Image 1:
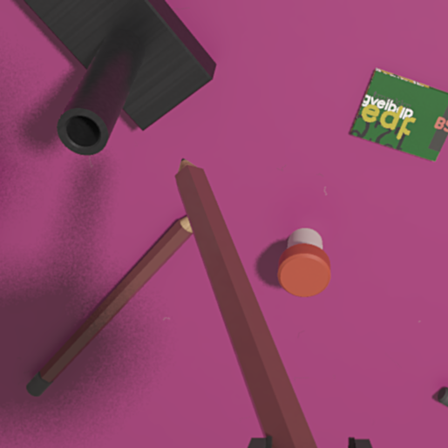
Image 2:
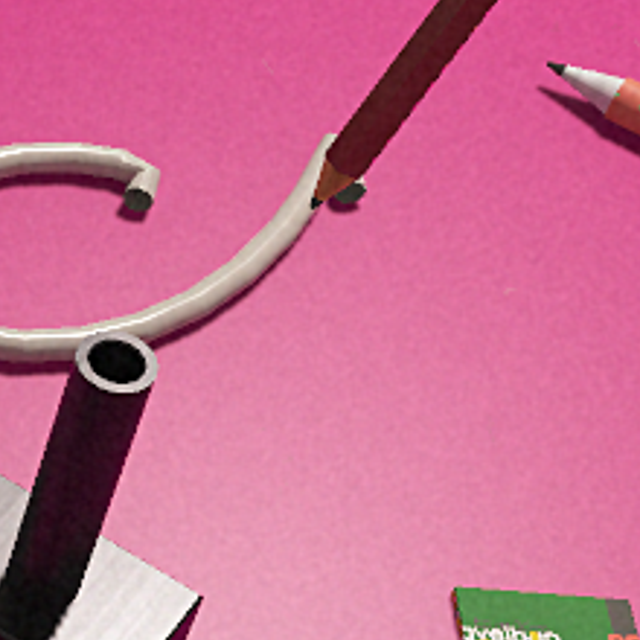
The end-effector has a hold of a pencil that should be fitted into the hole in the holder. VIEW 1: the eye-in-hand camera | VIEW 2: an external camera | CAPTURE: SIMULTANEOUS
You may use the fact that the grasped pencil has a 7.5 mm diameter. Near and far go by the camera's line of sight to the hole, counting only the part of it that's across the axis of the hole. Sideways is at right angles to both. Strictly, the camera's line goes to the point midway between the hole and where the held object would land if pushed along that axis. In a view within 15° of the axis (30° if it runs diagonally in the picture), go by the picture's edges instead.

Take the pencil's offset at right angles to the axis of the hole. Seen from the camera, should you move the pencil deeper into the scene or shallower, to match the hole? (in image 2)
Shallower
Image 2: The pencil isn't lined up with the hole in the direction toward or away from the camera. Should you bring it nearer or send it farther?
Nearer
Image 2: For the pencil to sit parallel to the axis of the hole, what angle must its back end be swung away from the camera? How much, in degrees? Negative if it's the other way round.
-10
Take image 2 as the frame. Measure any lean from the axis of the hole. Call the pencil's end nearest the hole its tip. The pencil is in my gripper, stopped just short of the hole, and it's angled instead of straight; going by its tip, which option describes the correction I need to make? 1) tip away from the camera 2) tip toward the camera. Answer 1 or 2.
1
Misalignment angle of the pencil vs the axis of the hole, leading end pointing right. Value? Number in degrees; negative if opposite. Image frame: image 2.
-14
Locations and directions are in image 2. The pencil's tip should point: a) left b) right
b
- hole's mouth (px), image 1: (82, 132)
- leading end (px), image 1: (183, 159)
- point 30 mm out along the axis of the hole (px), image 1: (53, 189)
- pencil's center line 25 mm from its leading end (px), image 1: (203, 214)
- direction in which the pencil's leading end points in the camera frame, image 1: [-0.29, -0.61, 0.74]
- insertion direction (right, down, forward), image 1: [0.01, -0.63, 0.78]
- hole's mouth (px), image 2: (117, 361)
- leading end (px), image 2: (311, 207)
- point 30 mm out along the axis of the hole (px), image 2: (161, 230)
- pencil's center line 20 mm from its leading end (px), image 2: (382, 113)
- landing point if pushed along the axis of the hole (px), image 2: (270, 310)
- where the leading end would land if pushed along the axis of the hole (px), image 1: (195, 115)
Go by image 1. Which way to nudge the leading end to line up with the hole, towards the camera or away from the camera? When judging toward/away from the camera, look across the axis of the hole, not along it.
away
